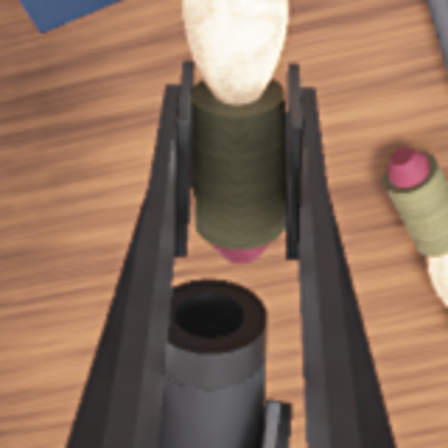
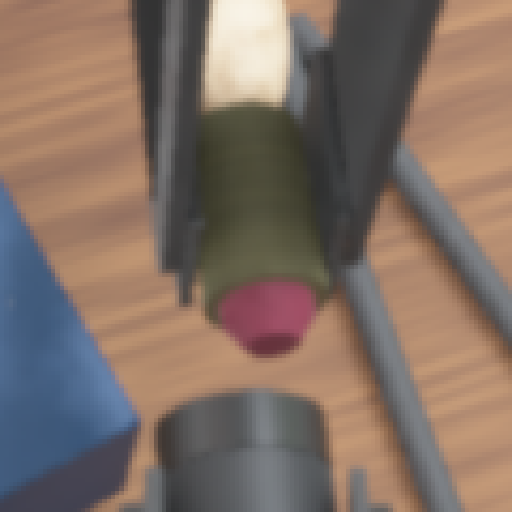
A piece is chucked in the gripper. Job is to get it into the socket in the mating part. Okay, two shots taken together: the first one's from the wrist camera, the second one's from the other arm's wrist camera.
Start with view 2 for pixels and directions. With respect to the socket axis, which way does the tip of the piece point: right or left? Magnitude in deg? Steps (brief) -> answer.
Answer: Tip at (273, 345)
30 mm back along its center line: (237, 122)
If it were straight, that would be at (248, 120)
The difference has a component of 10.7 px left
At about 8.32 px/mm, that's 10.7 / 8.32 = 1.3 mm
Its rear end leans asin(1.3 / 30) = 2° that way, so its tip points right
Answer: 2° right
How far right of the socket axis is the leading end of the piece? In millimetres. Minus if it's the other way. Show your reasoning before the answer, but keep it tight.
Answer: Tip at (273, 345), socket at (239, 426)
Gap along the axis ≈ 10.4 mm
Pushed straight in, it lands at (282, 431)
Its miss has a component of 42.0 px right
Scale that way ≈ 9.22 px/mm
Offset = 42.0 / 9.22 = 4.6 mm
Answer: 4.6
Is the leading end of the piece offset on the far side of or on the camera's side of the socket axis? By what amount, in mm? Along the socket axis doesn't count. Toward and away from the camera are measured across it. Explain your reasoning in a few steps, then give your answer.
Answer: View 2: tip at (273, 345), socket at (239, 426)
View 1: tip at (241, 251), socket at (209, 315)
Let g be the gap along the axis, d the offset away from view 2's camera, and s the offset to the right in view 2
s ≈ 4.6 mm
In view 2 it looks 8.5 mm out along the axis: 0.92 g - 0.4 d = 8.5
In view 1 it looks 9.5 mm out along the axis: 0.79 g + 0.6 d - 0.09 s = 9.5
Solving: g = 10.4 mm, d = 2.8 mm
Answer: 2.8 mm to the far side
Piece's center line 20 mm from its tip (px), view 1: (238, 140)
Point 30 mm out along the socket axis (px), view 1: (212, 150)
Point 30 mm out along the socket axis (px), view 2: (216, 187)
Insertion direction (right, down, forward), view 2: [0.10, 0.83, -0.55]
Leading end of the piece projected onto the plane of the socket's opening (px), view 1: (239, 307)
